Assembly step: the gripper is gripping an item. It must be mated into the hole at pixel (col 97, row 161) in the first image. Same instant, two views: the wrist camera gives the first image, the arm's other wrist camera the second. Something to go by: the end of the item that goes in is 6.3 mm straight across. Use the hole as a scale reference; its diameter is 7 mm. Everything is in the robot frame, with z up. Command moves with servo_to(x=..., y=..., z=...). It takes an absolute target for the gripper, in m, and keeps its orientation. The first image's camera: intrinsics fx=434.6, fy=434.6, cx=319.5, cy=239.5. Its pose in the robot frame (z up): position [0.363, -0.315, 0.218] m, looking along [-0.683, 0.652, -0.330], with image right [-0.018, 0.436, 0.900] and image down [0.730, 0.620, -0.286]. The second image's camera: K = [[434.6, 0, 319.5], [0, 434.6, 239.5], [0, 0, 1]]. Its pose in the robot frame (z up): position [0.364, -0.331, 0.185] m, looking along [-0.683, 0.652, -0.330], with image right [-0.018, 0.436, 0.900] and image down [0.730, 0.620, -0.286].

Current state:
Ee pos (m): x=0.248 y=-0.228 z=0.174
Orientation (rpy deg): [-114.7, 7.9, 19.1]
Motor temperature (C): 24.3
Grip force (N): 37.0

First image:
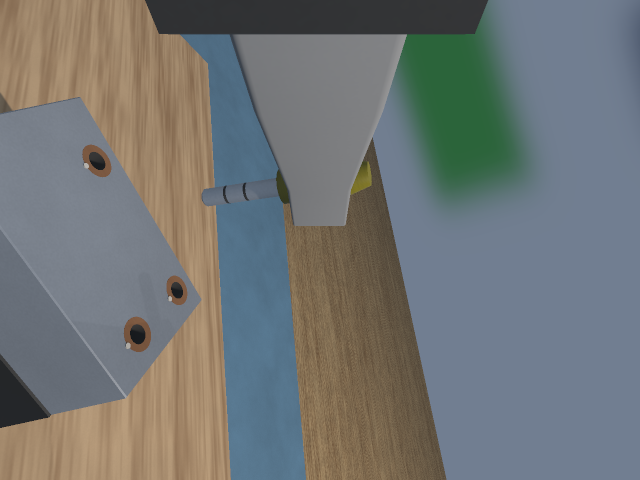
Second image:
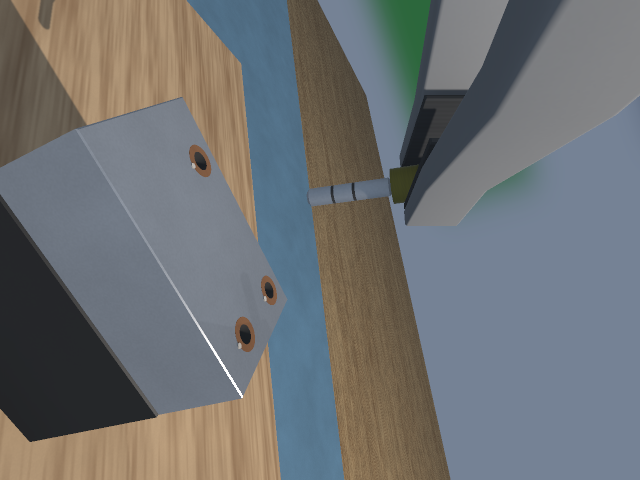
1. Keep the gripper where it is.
servo_to(x=0.248, y=-0.228, z=0.174)
